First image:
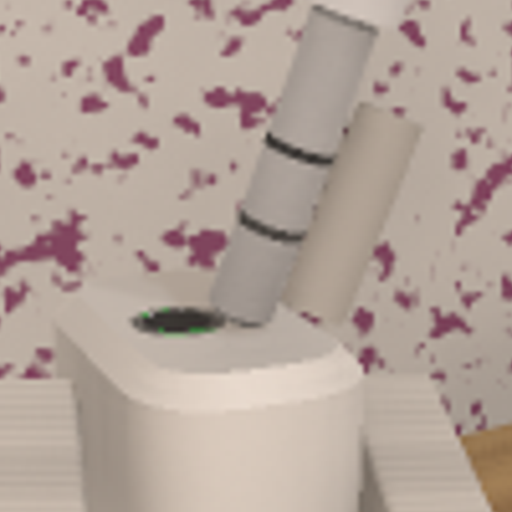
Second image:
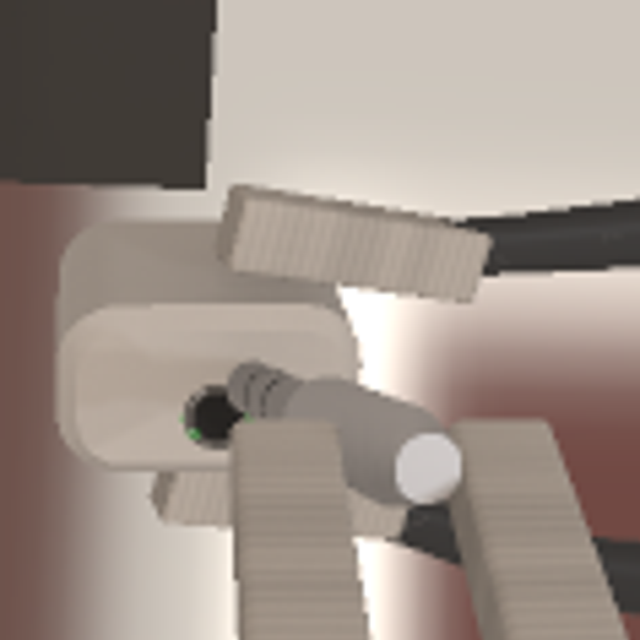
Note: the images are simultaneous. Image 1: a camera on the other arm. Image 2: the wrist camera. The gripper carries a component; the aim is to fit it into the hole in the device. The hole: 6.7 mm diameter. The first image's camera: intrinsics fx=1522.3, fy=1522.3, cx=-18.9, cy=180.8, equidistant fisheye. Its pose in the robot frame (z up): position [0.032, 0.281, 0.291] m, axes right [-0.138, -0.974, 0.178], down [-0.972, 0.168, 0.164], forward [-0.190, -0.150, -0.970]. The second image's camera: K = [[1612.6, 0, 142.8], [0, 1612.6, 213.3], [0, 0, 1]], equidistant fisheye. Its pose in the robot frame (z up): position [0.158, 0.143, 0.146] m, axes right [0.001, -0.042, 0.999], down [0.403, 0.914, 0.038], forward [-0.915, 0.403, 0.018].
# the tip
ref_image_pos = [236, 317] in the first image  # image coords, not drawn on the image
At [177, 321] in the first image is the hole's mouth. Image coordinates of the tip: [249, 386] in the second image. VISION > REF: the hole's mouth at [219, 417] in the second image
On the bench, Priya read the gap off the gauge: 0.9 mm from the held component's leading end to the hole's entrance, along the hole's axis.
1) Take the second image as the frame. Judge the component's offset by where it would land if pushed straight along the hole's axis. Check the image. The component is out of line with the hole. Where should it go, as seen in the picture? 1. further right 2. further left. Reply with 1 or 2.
2

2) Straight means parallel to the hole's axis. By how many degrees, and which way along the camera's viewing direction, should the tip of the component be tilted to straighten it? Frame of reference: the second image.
15.3° toward the camera

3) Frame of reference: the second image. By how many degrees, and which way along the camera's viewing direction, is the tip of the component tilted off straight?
15.3° away from the camera

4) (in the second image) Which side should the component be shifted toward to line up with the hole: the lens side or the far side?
the far side

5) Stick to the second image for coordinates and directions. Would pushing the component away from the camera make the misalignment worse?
No

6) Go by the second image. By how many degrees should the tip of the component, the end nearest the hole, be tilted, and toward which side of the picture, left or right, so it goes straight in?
12.9° to the right

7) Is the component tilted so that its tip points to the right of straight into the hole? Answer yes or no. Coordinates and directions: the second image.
no
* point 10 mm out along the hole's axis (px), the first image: [176, 217]
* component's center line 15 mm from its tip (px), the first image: [292, 167]
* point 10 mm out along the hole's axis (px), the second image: [225, 454]
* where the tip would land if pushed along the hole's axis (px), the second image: [249, 383]
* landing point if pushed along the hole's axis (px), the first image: [236, 326]

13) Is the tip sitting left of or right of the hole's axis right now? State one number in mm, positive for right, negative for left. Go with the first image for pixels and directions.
5.5

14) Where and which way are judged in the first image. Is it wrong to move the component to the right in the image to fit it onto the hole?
Yes
